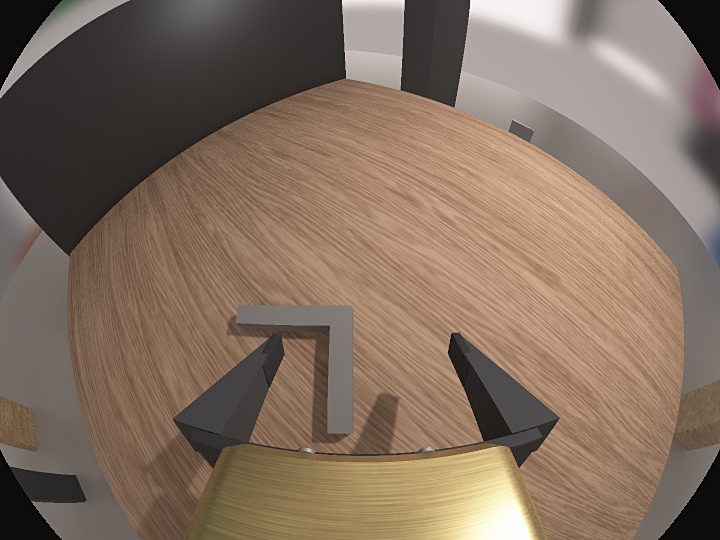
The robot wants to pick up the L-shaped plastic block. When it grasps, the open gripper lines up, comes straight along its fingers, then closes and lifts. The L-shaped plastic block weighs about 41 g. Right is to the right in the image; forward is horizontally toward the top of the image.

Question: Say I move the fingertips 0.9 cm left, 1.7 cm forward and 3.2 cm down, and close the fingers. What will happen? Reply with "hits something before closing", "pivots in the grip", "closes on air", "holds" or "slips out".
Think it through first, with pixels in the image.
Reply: Open fingertips: (287, 333) and (422, 334)
Their height above the table: 1.7 cm
Way in: clear.
The fingers overlap it by 0.5 cm from their tips.
Width at the pads: 1.6 cm
Once gripped, the pads press on it head-on.
Weight: about 41 g
Center of mass: (313, 345)
The pads can hold that.
Answer: holds
